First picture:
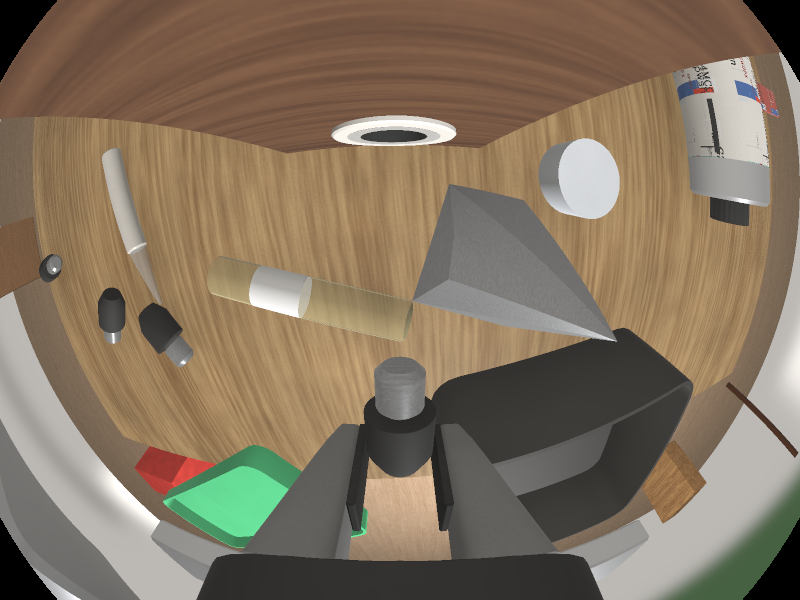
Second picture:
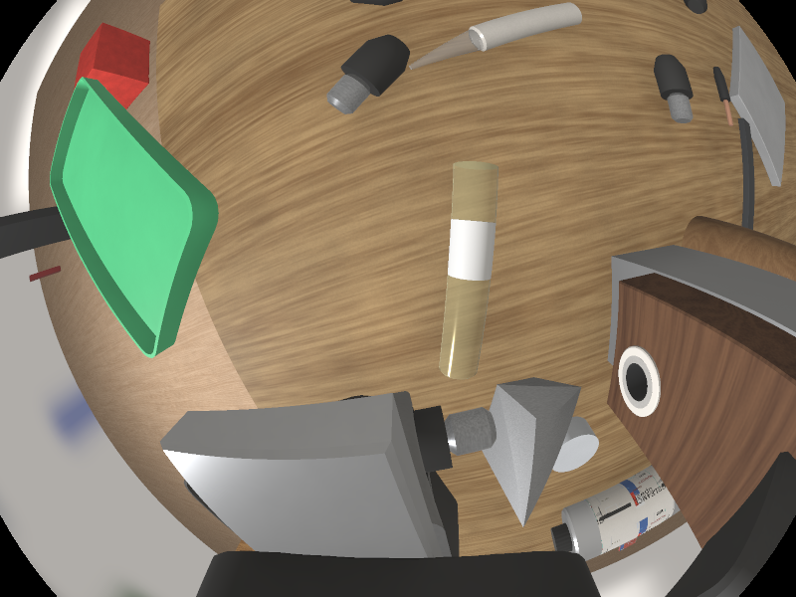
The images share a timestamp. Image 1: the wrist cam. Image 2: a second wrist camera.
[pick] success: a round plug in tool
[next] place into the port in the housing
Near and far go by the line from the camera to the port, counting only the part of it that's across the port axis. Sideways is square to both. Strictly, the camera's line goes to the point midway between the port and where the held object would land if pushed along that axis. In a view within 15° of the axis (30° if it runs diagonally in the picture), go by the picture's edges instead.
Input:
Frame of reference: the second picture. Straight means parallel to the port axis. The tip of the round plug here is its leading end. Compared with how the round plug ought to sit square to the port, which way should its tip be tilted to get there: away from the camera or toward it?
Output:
Toward it

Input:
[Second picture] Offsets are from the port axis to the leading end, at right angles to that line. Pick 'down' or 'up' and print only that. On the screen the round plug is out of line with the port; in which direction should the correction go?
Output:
up

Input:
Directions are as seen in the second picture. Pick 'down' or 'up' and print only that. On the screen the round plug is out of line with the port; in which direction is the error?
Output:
down

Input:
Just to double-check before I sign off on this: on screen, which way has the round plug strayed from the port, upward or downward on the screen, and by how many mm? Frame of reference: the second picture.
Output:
Downward, 0.8 mm

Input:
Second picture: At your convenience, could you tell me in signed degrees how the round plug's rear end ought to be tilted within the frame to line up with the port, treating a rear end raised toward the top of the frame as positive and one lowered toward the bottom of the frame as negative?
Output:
+4°

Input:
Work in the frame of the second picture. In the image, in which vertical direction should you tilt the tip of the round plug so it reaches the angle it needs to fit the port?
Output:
Down
